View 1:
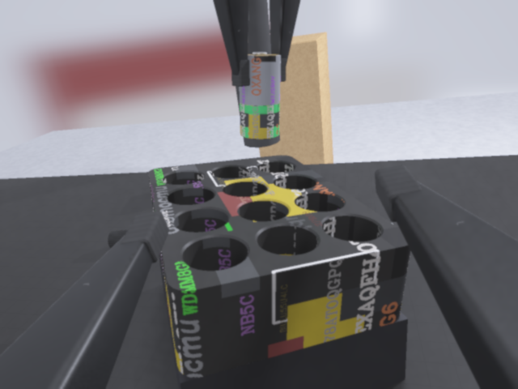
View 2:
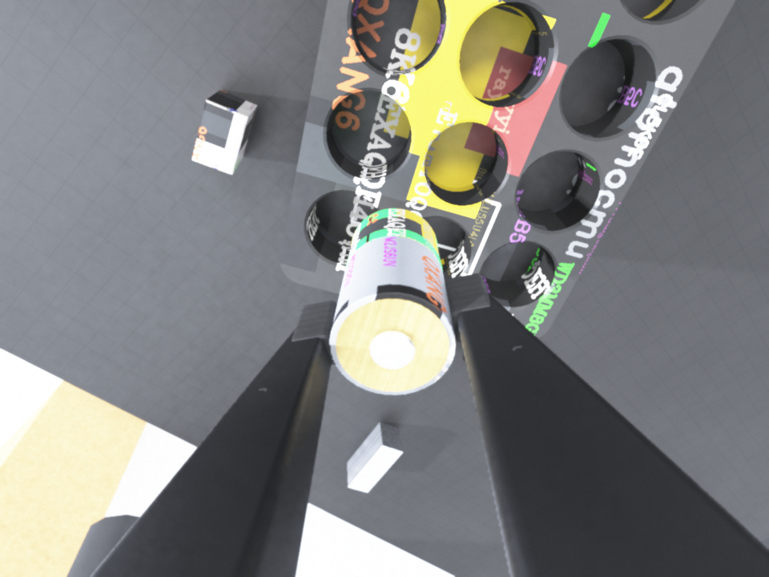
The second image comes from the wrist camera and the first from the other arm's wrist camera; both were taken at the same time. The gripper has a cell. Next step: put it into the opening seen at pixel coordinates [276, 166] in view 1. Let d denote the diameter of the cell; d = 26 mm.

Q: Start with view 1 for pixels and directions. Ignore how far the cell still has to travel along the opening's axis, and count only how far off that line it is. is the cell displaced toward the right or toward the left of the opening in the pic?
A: toward the left

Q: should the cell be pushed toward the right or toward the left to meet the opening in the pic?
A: toward the right

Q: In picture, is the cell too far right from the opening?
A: No

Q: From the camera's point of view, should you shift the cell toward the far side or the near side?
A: The far side

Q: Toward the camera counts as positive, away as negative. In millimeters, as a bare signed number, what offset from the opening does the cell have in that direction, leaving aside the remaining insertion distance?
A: 14.6
